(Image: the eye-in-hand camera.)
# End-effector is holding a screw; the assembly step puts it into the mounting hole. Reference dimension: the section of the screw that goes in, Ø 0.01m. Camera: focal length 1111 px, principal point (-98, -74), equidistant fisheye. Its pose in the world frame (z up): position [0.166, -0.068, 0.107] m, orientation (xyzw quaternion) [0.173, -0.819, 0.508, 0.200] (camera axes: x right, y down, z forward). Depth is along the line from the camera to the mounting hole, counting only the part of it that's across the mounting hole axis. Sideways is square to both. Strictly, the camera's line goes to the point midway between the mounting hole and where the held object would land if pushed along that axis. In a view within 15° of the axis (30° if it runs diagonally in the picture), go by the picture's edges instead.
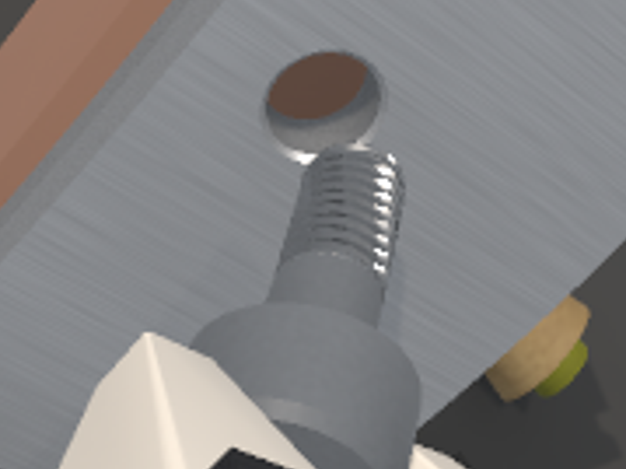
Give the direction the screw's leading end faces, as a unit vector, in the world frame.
[-0.29, -0.92, 0.27]
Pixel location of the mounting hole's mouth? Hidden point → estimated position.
(324, 108)
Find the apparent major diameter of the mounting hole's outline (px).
118 px
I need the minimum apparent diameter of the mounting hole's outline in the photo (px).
98 px
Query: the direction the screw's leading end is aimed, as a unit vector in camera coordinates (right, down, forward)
[0.46, -0.45, 0.77]
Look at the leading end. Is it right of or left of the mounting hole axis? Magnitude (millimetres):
right, 0.7 mm
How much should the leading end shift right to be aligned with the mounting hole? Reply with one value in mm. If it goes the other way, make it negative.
-0.7
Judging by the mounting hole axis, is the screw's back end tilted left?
yes
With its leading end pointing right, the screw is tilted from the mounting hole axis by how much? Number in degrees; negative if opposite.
+19
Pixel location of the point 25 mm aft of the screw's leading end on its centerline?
(302, 384)
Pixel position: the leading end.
(355, 181)
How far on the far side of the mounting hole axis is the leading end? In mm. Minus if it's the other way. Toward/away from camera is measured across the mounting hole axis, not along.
+4.3
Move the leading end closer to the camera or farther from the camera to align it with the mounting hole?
closer
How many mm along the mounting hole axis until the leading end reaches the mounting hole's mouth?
7.1 mm
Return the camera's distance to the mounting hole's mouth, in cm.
11.0 cm
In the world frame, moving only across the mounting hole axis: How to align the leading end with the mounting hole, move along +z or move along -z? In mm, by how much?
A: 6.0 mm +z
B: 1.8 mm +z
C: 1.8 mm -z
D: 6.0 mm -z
B
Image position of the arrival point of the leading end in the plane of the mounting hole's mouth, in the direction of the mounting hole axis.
(342, 140)
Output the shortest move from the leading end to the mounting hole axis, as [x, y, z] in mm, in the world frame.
[3.9, -0.4, 1.8]
